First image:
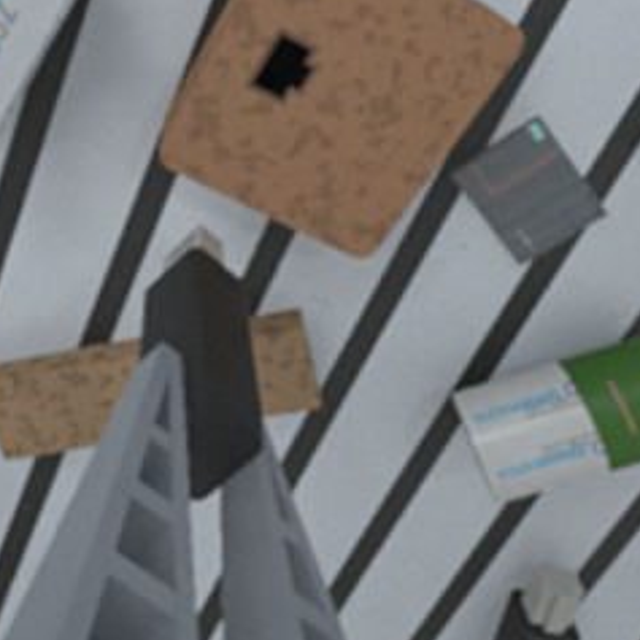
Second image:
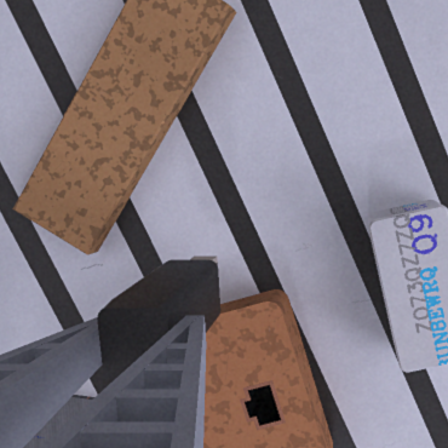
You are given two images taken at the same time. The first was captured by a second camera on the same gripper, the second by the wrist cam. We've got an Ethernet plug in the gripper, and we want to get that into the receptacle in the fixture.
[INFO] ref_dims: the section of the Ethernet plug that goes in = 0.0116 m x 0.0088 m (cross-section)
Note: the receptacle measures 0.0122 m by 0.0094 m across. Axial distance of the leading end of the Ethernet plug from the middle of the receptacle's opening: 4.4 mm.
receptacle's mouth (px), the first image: (281, 67)
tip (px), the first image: (192, 249)
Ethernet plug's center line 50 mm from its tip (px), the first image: (198, 419)
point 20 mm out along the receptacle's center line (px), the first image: (292, 104)
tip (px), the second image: (207, 275)
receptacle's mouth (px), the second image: (264, 405)
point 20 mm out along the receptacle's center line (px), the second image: (252, 434)
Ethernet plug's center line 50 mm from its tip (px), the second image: (145, 334)
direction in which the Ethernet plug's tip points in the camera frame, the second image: [0.00, -0.23, 0.97]
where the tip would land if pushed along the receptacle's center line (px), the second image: (211, 272)
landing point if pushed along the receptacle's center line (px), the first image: (193, 238)

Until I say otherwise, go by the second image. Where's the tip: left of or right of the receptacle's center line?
left

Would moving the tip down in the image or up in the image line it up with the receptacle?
down

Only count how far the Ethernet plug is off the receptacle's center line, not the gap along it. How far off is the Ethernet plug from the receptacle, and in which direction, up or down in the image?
42.0 mm up

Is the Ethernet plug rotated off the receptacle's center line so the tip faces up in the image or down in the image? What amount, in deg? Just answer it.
up, 3 degrees

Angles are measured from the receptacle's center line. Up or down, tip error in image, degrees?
Up 3°

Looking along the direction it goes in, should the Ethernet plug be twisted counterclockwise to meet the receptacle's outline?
Yes.

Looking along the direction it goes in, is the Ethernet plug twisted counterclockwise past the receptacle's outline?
No.

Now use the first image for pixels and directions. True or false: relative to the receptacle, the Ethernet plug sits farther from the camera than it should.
True

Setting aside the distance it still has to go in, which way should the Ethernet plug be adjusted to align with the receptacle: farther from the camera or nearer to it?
Nearer
